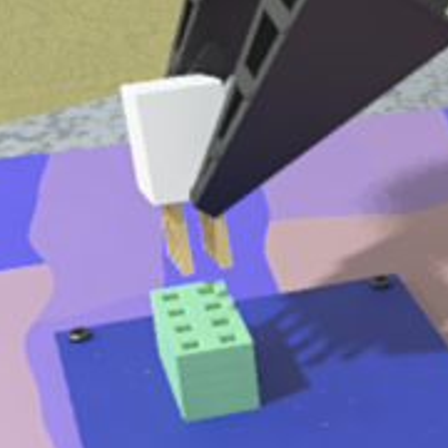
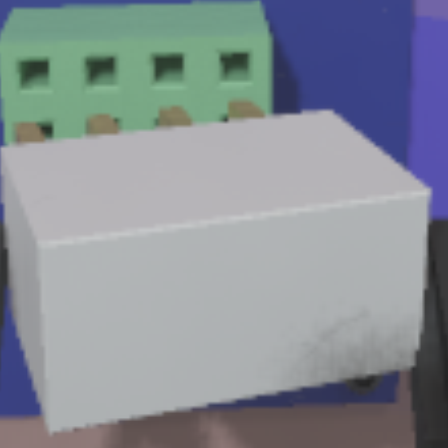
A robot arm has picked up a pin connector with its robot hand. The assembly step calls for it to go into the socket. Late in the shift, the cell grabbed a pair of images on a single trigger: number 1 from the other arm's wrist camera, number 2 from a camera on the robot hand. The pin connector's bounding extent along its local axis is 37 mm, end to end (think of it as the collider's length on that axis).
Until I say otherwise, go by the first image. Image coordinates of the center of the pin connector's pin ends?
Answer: [199, 261]

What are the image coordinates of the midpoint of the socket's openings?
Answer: [199, 315]

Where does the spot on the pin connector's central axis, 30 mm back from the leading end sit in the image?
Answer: [174, 117]

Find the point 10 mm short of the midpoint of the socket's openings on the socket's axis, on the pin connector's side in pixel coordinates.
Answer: [194, 273]

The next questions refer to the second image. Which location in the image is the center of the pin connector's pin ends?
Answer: [135, 155]

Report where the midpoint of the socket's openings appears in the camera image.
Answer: [136, 104]

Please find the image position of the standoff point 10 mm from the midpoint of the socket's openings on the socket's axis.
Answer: [134, 134]

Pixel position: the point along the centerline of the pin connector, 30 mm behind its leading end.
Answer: [218, 274]

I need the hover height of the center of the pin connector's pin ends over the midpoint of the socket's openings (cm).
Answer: 1.25 cm

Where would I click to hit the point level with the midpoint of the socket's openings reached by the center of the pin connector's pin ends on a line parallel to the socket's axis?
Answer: [138, 116]

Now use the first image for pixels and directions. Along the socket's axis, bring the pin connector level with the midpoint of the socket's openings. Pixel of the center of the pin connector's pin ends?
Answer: [206, 314]

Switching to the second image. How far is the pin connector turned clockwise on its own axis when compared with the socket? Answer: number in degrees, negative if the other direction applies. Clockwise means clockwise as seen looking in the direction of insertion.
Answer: +1

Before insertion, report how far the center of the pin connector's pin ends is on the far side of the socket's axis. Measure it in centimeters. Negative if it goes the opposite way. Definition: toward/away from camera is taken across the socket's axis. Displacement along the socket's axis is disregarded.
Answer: +0.15

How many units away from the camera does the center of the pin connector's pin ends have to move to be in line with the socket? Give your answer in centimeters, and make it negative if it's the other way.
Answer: -0.15

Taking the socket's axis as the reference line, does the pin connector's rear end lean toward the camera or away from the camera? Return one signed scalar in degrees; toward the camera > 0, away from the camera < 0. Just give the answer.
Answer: +2

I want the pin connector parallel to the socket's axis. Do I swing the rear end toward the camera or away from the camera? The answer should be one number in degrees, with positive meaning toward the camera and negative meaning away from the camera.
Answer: -2
